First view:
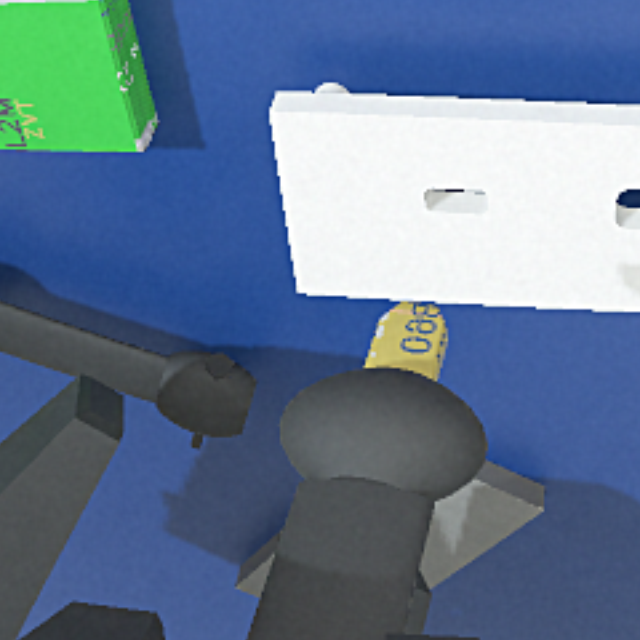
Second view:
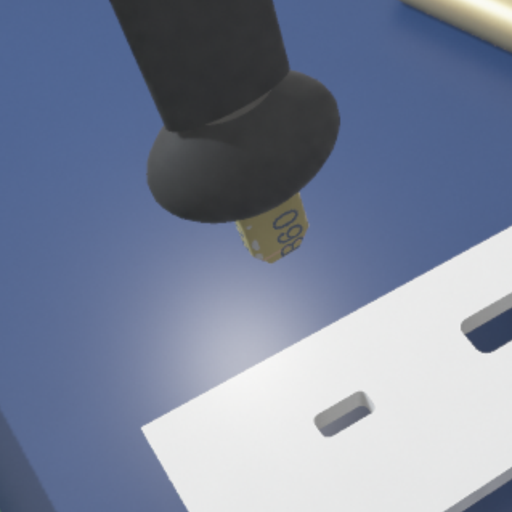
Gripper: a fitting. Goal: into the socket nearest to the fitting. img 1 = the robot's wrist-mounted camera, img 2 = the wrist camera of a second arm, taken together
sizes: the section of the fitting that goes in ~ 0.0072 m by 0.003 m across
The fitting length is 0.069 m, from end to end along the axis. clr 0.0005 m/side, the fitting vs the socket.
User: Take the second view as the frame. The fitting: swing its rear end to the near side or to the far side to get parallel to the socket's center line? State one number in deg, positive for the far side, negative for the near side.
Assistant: 2
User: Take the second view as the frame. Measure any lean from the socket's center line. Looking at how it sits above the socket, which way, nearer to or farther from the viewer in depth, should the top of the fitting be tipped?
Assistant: Away from the viewer
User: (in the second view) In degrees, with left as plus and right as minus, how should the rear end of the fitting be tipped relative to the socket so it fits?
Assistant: -5°
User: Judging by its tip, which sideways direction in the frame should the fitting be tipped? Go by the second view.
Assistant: Left
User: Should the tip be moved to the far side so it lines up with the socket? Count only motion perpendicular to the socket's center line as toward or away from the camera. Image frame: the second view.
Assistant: no
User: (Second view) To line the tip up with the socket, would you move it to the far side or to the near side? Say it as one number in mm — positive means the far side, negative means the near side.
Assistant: -7.3
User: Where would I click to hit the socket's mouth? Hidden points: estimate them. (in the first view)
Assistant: (456, 201)
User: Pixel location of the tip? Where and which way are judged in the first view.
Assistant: (419, 308)
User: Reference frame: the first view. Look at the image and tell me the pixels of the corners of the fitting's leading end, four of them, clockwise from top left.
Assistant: (400, 301), (438, 305), (438, 316), (401, 312)
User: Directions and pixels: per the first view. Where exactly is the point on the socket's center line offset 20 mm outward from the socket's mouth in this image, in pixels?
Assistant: (439, 314)
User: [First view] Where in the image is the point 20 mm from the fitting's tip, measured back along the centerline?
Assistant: (376, 458)
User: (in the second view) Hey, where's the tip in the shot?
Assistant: (281, 250)
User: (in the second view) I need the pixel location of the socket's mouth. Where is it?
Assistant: (344, 413)
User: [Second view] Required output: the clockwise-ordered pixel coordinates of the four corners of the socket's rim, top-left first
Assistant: (310, 418), (362, 388), (378, 409), (325, 440)
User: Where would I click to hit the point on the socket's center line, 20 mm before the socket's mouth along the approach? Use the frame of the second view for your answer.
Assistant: (332, 332)
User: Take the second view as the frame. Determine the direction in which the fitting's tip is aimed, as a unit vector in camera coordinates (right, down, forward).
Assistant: [0.04, 0.53, 0.85]
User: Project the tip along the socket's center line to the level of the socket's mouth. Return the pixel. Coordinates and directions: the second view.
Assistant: (306, 373)
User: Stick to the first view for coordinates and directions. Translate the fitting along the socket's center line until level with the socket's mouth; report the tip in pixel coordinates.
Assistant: (446, 150)
